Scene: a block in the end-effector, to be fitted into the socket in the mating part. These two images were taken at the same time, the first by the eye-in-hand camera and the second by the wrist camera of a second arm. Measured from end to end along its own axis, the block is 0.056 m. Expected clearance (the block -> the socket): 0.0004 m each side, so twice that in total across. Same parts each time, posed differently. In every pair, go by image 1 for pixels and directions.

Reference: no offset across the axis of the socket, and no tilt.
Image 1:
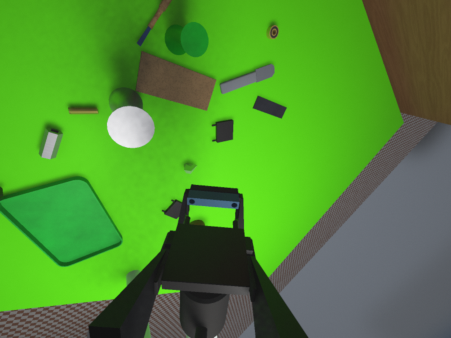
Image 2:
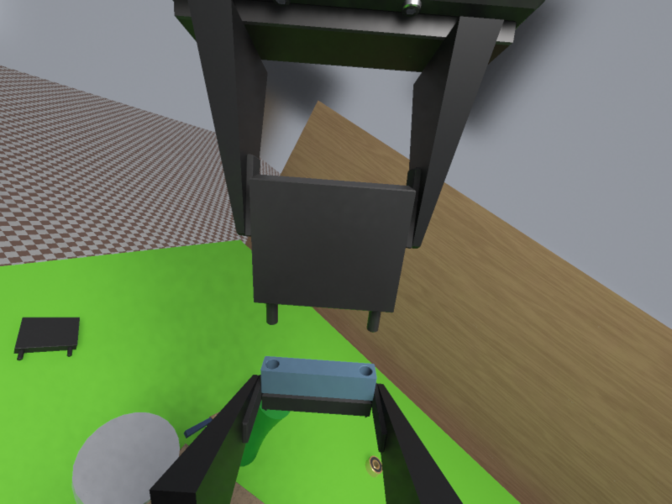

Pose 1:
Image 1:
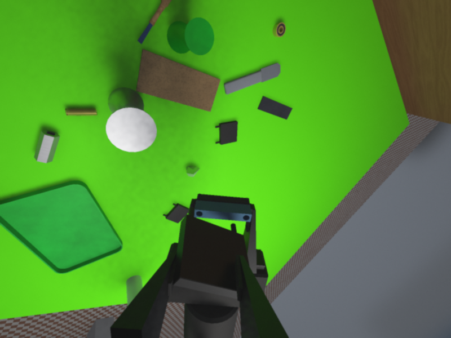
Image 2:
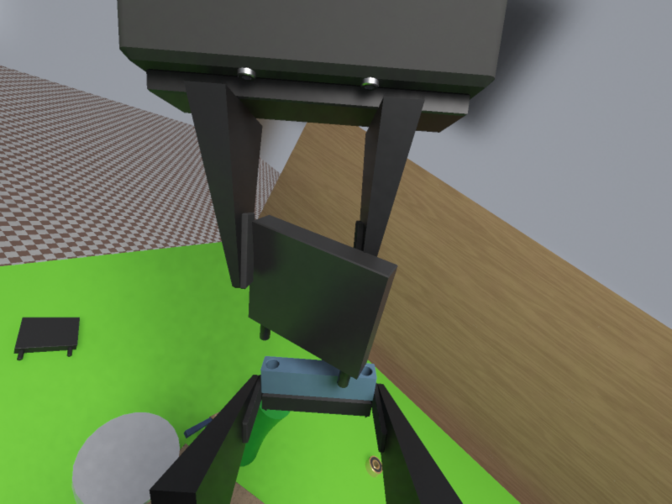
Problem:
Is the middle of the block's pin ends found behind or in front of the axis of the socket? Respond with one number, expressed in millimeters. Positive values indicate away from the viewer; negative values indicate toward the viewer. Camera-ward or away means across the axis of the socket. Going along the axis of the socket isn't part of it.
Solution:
-1.0
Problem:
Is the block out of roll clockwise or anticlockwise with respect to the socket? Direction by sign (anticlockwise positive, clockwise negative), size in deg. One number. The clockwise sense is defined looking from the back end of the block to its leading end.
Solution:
-27.4
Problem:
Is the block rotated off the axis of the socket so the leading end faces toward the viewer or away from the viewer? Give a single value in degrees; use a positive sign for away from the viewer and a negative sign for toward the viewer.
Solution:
-5.7
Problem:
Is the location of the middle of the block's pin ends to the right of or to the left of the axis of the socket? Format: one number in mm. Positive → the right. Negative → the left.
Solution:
-7.7
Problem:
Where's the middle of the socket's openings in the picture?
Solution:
(222, 215)
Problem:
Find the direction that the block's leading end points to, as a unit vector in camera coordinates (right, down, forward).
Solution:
[-0.06, -0.58, 0.81]

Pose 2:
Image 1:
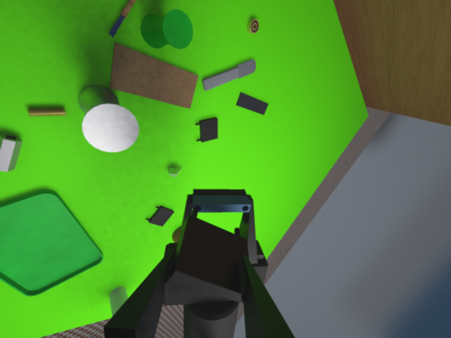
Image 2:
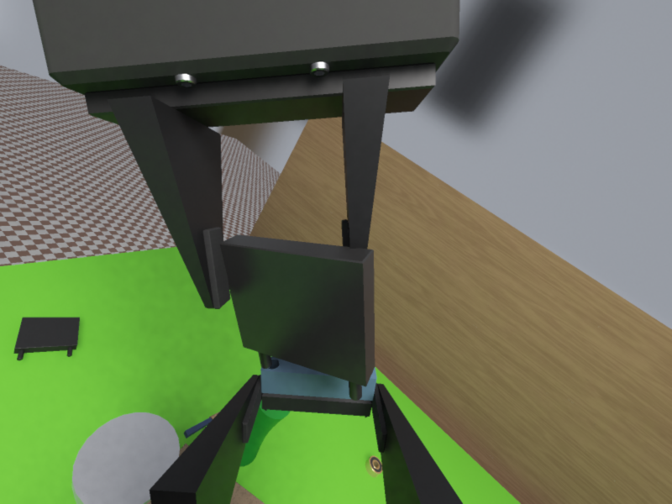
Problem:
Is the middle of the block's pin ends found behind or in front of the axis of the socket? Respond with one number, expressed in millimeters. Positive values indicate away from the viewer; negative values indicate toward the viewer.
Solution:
+8.7
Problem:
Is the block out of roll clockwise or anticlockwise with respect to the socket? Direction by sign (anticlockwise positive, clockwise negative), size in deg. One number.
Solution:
-24.4
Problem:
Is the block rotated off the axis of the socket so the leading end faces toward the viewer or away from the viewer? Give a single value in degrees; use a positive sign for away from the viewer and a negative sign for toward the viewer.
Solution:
+1.0
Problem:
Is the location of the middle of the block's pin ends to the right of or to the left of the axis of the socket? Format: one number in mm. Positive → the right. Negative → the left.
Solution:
-6.0
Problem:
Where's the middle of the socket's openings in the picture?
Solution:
(222, 208)
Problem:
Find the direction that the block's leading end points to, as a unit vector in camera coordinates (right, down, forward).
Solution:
[0.02, -0.49, 0.87]

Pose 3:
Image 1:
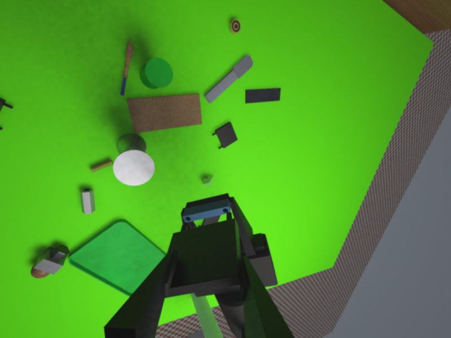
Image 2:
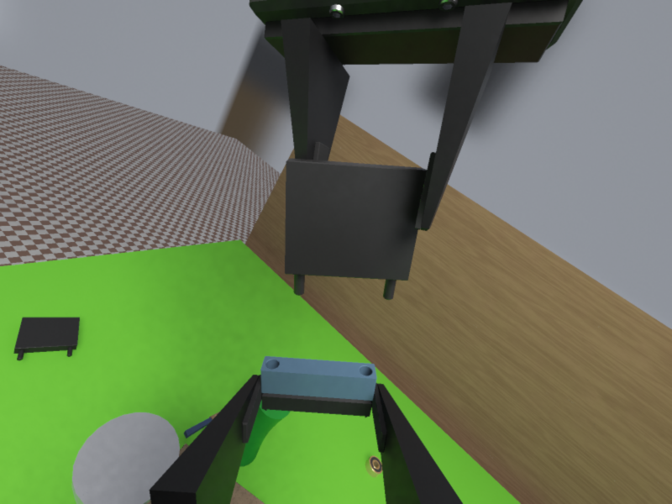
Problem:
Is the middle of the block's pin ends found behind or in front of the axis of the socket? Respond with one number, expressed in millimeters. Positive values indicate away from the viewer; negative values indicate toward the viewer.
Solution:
-18.7
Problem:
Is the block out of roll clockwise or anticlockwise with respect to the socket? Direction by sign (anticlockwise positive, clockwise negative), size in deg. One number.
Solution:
+2.4
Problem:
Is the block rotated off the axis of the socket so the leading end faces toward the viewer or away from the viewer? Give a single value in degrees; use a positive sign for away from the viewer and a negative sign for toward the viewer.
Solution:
0.0
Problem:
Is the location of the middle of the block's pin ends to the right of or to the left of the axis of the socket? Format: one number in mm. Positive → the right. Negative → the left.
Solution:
+0.7
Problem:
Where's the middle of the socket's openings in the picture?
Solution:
(206, 214)
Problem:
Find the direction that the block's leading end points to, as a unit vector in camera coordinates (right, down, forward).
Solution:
[0.02, -0.49, 0.87]
